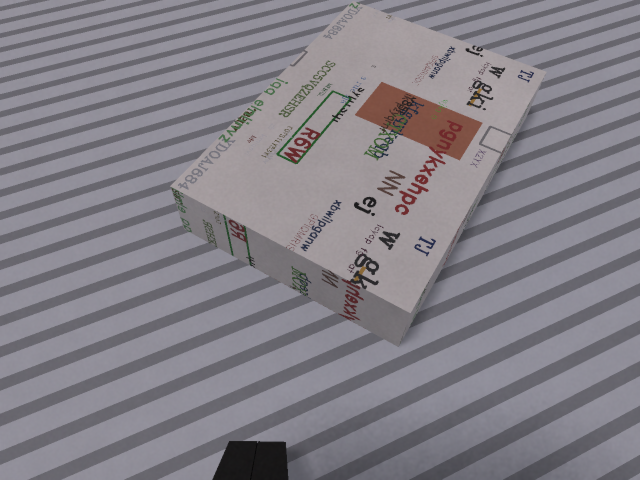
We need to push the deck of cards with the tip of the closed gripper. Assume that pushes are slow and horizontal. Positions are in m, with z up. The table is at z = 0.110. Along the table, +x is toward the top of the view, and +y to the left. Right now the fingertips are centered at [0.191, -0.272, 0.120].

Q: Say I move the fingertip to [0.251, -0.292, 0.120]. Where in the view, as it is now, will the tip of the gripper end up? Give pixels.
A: [349, 208]

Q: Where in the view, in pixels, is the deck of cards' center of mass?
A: [372, 147]

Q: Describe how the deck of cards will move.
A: It slides along with almost no turn.
